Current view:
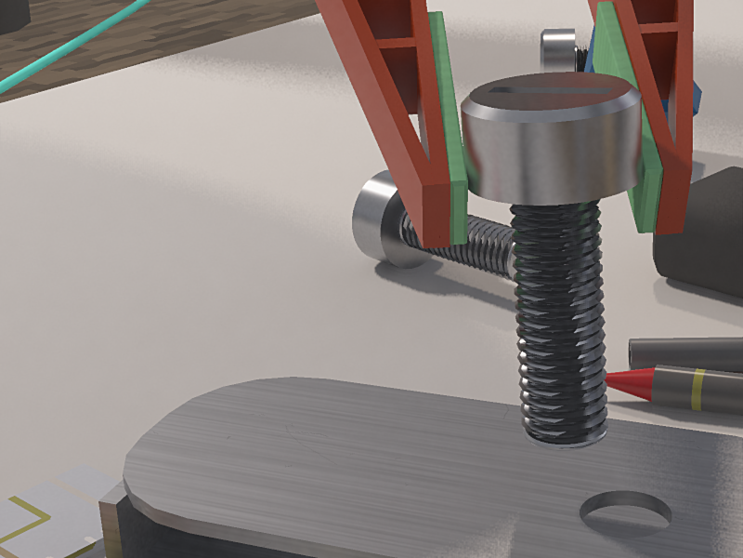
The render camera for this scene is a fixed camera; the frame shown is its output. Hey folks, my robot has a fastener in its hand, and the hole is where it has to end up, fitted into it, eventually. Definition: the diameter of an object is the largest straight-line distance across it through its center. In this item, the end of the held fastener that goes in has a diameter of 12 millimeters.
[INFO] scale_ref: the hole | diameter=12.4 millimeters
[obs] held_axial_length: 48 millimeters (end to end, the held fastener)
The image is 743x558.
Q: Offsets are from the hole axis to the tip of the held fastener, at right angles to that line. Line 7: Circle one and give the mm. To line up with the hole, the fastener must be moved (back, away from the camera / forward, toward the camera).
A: Forward, toward the camera, 6.5 mm
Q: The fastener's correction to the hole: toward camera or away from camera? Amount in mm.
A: Toward camera, 6.5 mm.
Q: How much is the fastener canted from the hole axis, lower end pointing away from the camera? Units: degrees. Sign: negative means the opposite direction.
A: -1.0
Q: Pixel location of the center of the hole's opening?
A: (625, 513)
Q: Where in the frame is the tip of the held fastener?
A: (565, 432)
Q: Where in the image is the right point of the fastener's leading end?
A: (607, 432)
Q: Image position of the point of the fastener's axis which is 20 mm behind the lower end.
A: (559, 297)
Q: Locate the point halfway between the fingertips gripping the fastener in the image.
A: (555, 209)
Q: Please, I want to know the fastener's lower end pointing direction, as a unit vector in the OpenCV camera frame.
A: [0.09, 0.93, 0.35]
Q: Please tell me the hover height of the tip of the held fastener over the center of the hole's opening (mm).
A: 8.6
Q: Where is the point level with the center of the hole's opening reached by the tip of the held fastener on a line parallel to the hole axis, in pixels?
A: (565, 487)
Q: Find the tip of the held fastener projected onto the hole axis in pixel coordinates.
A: (626, 456)
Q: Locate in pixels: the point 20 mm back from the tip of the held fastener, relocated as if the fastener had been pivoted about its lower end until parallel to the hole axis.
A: (564, 298)
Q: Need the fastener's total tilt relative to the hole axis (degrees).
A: 2.4
